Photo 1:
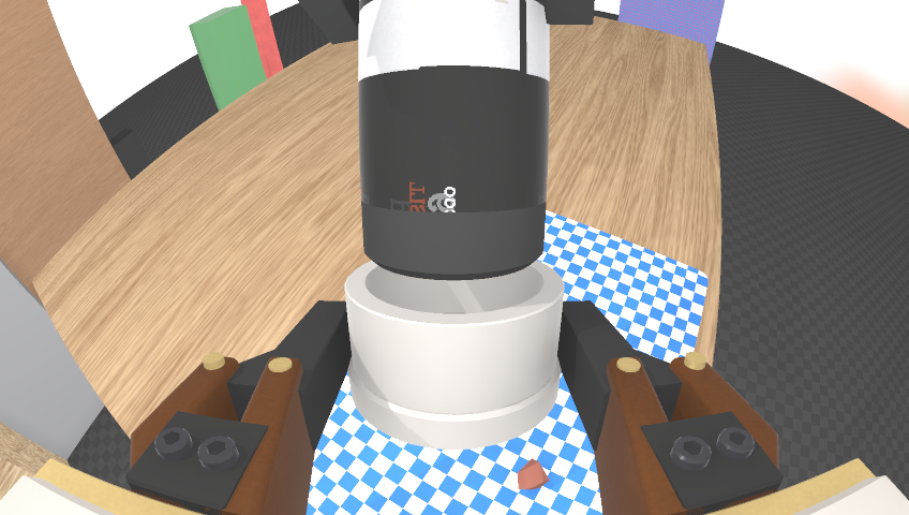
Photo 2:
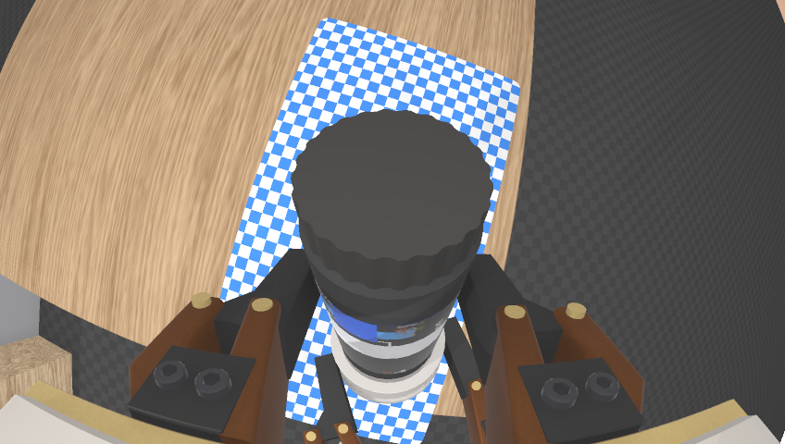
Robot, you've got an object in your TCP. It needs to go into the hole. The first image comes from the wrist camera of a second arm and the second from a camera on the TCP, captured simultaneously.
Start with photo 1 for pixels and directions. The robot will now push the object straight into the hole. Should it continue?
Yes. It's lined up and straight, so push it straight in.
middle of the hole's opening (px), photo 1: (454, 276)
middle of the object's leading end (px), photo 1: (453, 252)
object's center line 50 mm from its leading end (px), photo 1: (453, 40)
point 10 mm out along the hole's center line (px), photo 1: (454, 236)
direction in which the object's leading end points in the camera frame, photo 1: [0.00, 0.96, 0.29]
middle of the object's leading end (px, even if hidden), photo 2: (387, 333)
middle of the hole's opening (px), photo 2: (387, 336)
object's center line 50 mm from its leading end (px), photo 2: (389, 287)
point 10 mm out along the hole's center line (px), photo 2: (388, 330)
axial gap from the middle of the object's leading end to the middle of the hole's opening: 6.1 mm
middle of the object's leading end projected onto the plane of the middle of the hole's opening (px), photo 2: (387, 337)
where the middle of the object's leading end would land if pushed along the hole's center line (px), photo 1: (453, 276)
